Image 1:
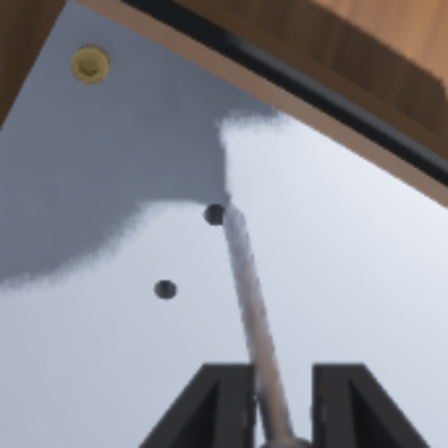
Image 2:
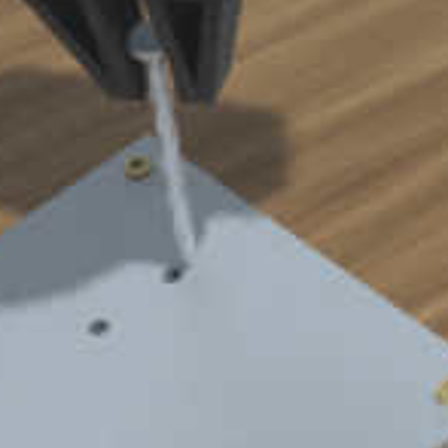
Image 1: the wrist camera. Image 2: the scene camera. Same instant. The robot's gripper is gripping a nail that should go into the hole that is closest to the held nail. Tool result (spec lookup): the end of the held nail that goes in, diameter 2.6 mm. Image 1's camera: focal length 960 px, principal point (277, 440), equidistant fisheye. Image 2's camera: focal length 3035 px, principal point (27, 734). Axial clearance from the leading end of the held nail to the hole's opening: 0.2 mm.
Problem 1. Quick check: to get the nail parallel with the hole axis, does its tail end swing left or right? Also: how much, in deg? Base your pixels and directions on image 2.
Left, 5°
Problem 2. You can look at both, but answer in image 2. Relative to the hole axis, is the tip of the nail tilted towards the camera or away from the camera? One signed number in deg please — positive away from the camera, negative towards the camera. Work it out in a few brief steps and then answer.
If it were straight, the nail would be seen about 50° from end-on
It's seen about 43° from end-on
Its tail end leans 50 - 43 = 7° towards the camera, so its tip points away from the camera
So: 7
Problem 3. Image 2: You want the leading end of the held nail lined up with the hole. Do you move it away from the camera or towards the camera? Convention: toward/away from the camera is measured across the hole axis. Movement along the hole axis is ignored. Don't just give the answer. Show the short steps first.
Image 2: tip at (188, 265), hole at (172, 275)
Image 1: tip at (229, 201), hole at (215, 215)
Let g be the gap along the axis, d the offset away from image 2's camera, and s the offset to the right in image 2
s ≈ 2.4 mm
In image 2 it looks 0.6 mm out along the axis: 0.76 g + 0.65 d = 0.6
In image 1 it looks -1.7 mm out along the axis: 0.5 g - 0.66 d - 0.56 s = -1.7
Solving: g = 0.2 mm, d = 0.7 mm
So: Towards
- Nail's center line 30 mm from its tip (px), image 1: (266, 376)
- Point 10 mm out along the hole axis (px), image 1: (211, 261)
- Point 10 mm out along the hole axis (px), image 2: (154, 219)
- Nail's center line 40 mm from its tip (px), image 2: (152, 45)
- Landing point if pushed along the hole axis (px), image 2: (189, 266)
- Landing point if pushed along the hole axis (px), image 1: (229, 201)
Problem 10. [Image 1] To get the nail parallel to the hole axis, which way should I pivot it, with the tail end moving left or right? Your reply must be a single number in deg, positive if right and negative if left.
-9
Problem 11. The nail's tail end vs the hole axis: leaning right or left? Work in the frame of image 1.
Right
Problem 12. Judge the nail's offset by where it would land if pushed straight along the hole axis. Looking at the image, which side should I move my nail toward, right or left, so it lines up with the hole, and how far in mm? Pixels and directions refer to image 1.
Left, 1.5 mm
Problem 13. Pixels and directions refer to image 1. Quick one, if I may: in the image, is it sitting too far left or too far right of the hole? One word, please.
right
